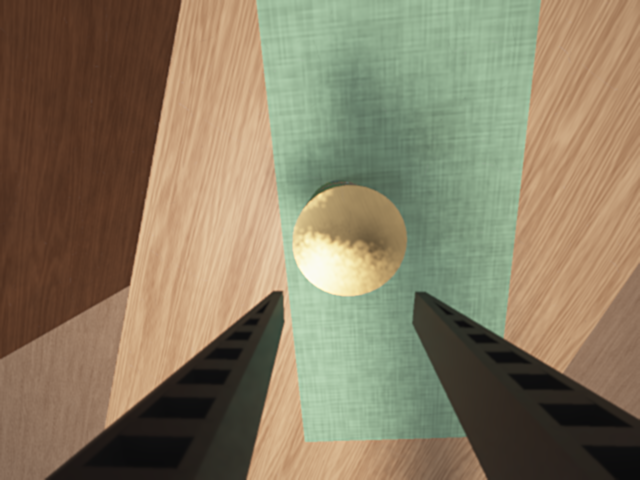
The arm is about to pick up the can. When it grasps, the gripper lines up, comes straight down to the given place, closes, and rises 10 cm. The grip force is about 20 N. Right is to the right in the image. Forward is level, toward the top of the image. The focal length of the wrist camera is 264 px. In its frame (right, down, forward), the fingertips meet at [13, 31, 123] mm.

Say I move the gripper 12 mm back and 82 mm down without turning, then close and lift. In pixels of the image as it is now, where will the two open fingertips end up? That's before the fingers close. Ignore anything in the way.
[301, 269] and [378, 269]

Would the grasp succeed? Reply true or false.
false
